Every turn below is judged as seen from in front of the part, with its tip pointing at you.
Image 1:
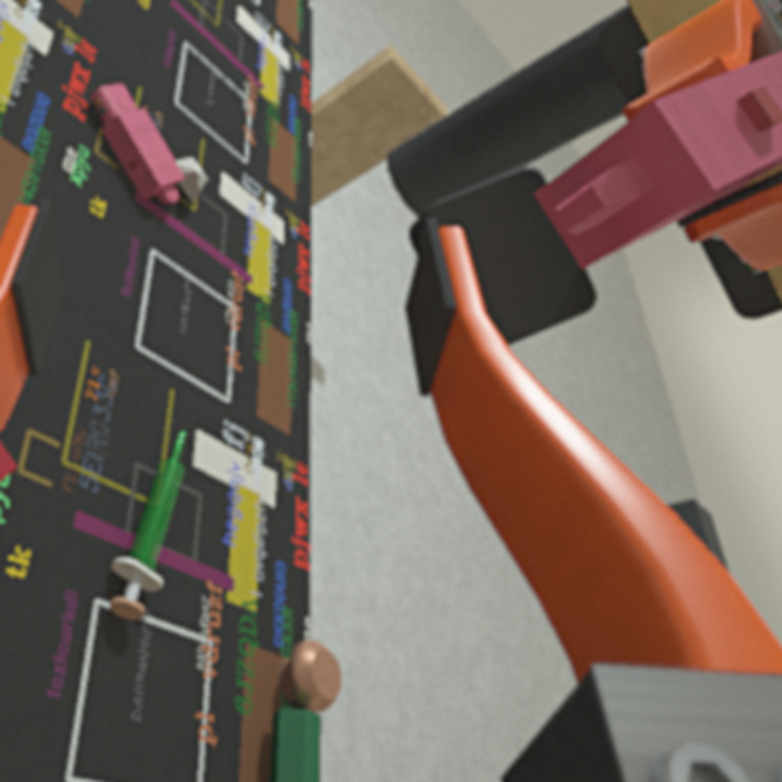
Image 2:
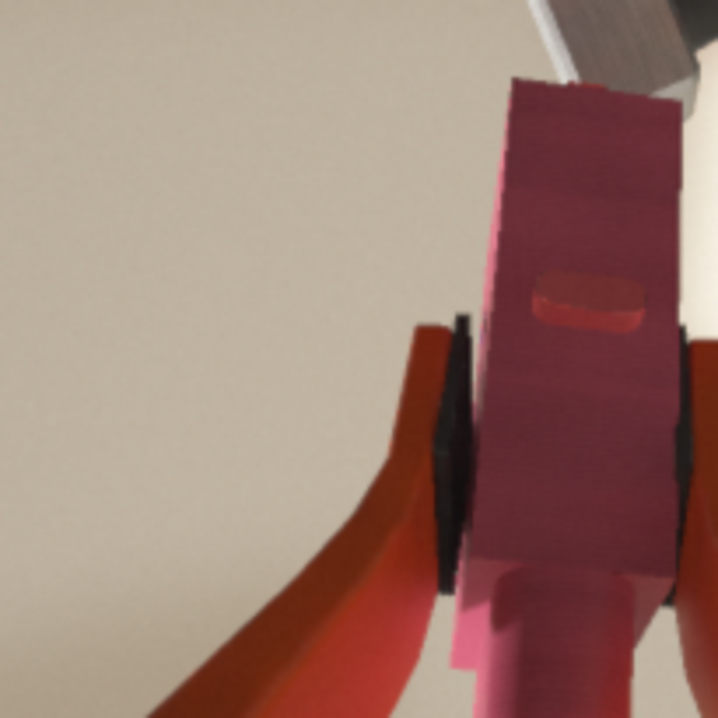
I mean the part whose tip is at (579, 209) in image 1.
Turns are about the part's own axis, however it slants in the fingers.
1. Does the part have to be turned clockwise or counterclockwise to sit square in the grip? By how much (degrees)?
clockwise, 6.9 degrees
